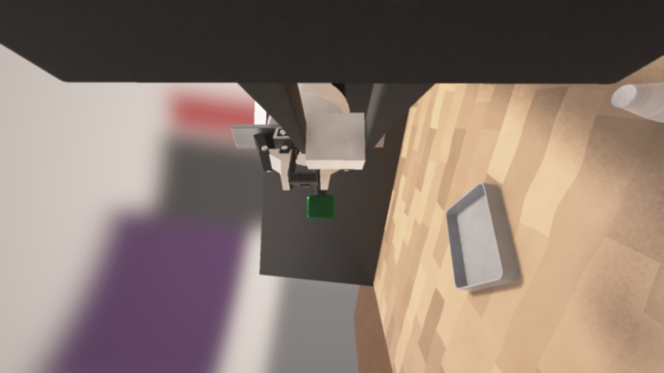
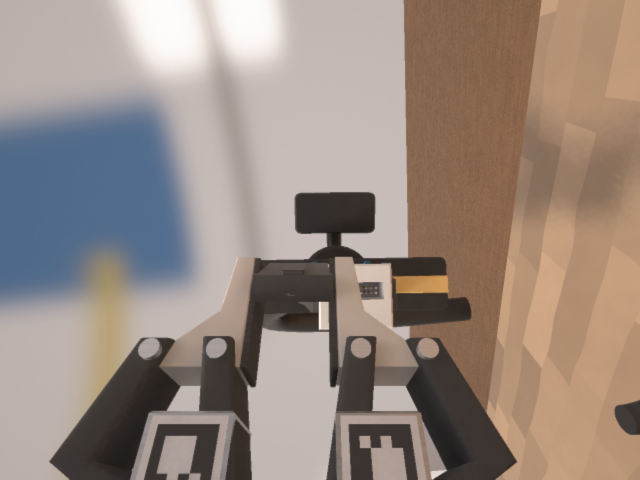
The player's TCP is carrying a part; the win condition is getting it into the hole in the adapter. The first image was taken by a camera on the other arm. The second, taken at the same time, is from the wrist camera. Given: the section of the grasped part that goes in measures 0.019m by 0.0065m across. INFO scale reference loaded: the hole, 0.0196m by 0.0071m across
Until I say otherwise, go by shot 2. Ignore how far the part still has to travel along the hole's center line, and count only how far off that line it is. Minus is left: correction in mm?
23.2 mm

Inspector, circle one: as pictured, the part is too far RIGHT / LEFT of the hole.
Left

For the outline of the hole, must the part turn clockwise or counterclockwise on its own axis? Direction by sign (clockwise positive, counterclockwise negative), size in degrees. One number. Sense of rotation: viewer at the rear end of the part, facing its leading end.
-1

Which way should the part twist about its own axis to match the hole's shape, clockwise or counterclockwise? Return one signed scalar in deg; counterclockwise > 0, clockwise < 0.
1

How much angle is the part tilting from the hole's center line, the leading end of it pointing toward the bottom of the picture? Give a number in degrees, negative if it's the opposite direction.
-8

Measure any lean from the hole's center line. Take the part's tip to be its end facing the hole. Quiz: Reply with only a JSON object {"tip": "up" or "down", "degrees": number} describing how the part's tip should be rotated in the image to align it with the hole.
{"tip": "down", "degrees": 8}
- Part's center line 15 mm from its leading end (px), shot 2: (295, 280)
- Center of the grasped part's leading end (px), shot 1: (302, 177)
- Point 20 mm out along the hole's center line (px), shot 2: (366, 295)
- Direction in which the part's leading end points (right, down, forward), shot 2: [0.00, -0.06, 1.00]
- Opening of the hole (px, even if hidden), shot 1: (338, 151)
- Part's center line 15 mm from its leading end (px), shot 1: (304, 179)
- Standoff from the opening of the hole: 26.1 mm
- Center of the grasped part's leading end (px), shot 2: (298, 272)
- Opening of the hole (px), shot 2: (359, 291)
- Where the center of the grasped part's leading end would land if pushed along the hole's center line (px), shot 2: (302, 271)
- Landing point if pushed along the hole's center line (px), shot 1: (297, 165)

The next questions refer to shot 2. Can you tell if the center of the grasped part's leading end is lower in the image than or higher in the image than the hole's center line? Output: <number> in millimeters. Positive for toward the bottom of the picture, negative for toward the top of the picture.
-8.0

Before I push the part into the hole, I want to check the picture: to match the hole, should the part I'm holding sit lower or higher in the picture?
lower
